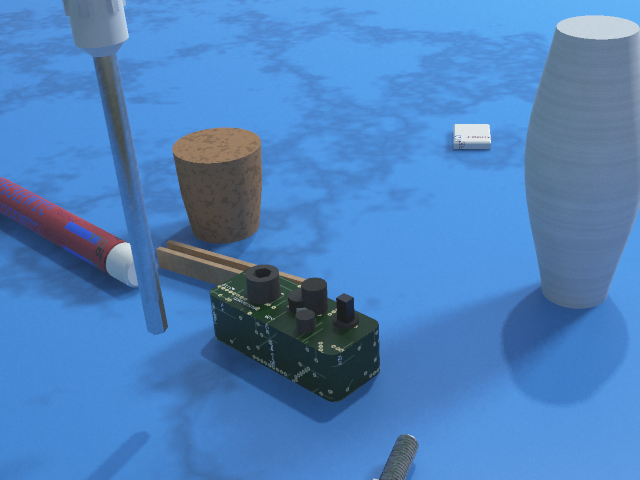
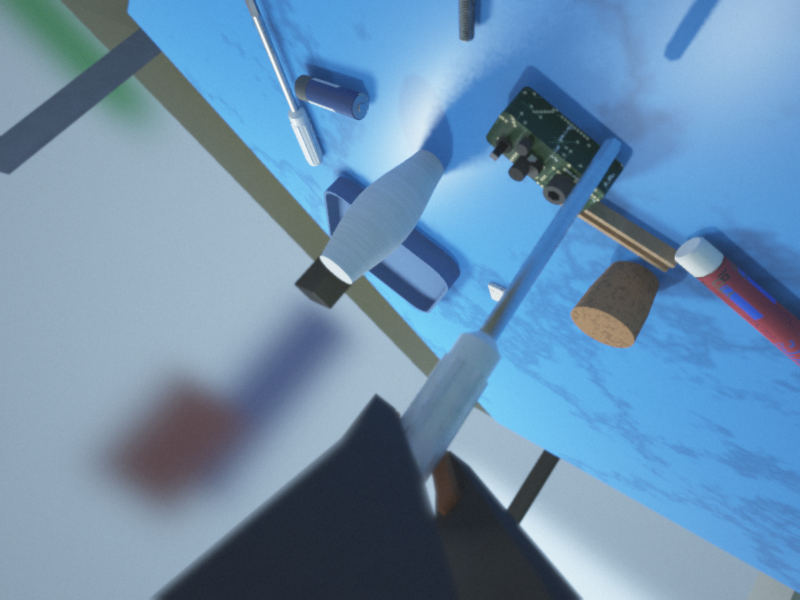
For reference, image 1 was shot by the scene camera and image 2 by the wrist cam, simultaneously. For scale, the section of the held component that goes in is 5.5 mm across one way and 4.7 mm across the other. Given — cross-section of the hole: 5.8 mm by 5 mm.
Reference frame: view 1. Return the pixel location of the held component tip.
(158,330)

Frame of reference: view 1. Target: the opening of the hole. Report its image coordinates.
(262,273)

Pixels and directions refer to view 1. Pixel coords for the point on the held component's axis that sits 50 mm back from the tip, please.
(124,156)

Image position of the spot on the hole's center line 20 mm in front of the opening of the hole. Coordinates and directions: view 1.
(256,212)

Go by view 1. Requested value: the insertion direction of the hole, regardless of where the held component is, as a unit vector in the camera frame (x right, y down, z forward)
[0.05, 0.88, 0.48]

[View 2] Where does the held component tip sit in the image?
(613,144)

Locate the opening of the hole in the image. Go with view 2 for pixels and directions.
(553,195)

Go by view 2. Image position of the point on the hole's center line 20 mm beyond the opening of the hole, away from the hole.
(526,231)

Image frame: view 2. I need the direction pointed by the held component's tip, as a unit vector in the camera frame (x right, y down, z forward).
[0.58, -0.78, 0.25]

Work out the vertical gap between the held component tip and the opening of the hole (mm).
1 mm

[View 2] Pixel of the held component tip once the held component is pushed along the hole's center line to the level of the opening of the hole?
(615,141)

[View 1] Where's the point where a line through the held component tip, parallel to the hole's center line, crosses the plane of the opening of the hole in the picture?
(158,334)

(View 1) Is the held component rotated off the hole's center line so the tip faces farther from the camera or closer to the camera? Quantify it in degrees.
closer, 2 deg

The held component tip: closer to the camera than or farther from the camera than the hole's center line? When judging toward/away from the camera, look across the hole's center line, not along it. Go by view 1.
closer

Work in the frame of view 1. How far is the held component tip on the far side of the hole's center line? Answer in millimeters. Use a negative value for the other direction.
-25

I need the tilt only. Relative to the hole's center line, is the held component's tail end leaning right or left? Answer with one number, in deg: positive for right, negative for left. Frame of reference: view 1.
-2

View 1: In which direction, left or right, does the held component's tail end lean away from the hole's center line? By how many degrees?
left, 2 deg

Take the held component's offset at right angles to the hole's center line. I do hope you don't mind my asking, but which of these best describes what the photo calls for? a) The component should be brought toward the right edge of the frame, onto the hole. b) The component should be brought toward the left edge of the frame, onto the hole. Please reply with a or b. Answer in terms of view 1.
a

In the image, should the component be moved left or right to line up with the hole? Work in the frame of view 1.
Right
